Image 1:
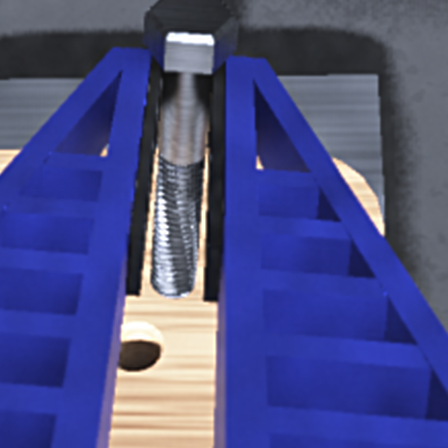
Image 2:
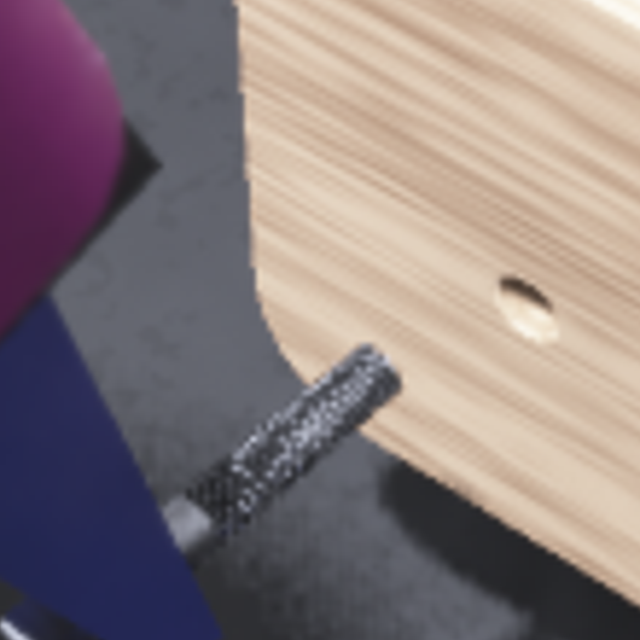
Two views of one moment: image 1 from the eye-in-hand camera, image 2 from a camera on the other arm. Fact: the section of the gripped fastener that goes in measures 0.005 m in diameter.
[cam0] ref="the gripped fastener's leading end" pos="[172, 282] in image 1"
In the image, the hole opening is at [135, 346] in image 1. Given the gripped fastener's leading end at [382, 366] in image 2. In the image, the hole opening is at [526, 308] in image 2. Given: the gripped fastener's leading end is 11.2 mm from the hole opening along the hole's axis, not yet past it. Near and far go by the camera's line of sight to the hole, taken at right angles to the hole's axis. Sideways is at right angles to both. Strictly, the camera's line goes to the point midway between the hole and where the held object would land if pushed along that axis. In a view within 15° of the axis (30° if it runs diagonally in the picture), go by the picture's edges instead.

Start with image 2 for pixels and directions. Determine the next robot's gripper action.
Swing the gripped fastener's rear end 4° right and 9° closer to the camera, pivoting on its leading end. Shift the gripped fastener 4.6 mm right and 2.3 mm closer to the camera. Then push it straight in.
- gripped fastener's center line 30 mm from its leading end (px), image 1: [188, 61]
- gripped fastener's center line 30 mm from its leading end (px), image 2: [87, 616]
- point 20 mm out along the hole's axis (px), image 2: [362, 474]
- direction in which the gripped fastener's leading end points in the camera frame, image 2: [0.71, -0.62, 0.33]
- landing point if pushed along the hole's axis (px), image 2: [472, 276]
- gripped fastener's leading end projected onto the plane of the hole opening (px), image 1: [181, 347]
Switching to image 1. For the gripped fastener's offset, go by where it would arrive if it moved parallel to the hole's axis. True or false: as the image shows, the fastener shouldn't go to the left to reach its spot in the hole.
False
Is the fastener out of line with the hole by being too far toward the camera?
Yes
